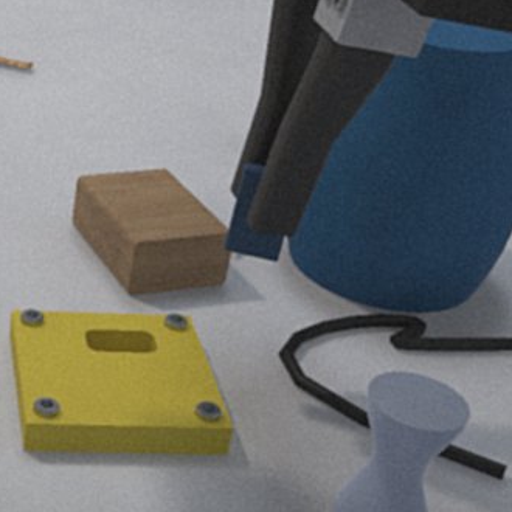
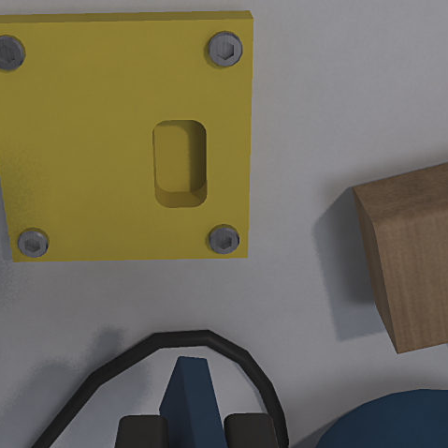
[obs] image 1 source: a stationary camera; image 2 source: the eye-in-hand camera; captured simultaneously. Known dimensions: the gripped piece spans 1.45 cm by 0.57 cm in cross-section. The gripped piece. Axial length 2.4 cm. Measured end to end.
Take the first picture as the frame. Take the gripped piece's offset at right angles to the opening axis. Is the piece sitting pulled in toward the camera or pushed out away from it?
Pushed out away from the camera, 9.2 mm.
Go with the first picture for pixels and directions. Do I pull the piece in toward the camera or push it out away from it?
Pull it in toward the camera, 9.2 mm.
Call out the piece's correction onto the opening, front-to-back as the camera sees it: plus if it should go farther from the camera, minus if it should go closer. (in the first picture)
-9.2 mm
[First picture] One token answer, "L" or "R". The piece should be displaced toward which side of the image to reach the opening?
L
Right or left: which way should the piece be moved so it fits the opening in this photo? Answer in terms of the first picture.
left
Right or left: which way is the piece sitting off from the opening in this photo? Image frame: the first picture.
right
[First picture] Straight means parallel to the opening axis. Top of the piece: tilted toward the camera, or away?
Away
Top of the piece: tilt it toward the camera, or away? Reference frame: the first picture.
Toward
